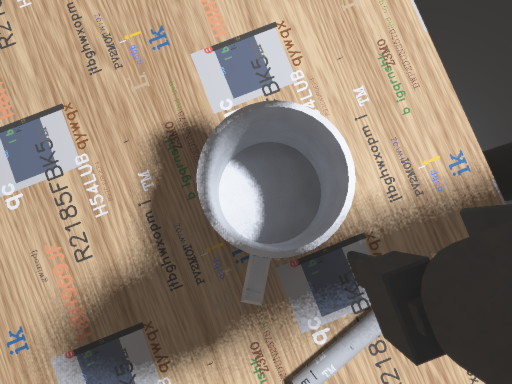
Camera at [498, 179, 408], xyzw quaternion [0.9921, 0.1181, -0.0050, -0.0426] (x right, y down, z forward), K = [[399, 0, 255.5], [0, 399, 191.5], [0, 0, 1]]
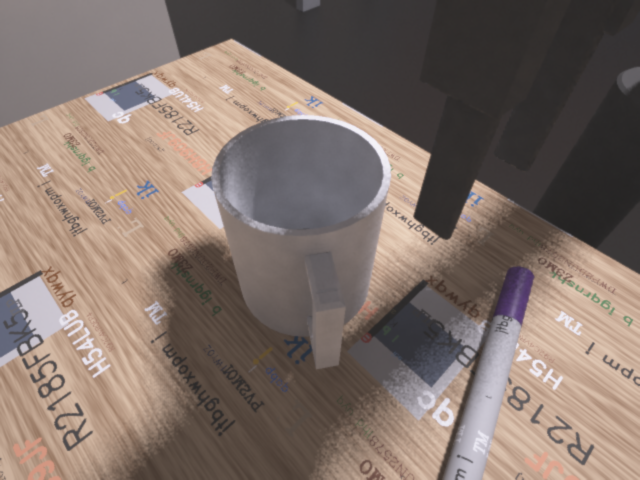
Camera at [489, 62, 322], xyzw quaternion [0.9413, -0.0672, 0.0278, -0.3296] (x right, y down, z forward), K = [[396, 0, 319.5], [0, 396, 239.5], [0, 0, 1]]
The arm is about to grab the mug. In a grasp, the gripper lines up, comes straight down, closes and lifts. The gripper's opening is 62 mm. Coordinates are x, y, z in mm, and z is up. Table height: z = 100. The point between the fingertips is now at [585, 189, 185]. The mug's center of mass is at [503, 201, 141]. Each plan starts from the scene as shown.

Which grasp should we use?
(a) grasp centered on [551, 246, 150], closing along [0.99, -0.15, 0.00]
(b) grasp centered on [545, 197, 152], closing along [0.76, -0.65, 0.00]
(b)

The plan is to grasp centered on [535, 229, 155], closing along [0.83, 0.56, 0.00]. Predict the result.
It's held firmly, and lifts cleanly.

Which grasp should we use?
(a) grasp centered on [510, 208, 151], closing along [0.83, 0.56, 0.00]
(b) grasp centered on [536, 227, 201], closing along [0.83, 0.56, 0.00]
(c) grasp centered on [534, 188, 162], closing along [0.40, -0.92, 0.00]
(c)

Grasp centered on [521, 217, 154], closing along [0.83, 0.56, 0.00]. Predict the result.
It's held firmly, and lifts cleanly.

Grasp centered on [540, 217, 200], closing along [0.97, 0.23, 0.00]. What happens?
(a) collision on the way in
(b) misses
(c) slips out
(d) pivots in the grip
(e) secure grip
b

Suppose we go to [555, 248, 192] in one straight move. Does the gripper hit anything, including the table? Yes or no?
Yes

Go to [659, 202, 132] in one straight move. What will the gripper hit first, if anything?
Nothing

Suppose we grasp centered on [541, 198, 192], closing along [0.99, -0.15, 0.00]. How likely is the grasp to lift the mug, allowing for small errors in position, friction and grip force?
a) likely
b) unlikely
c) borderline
c
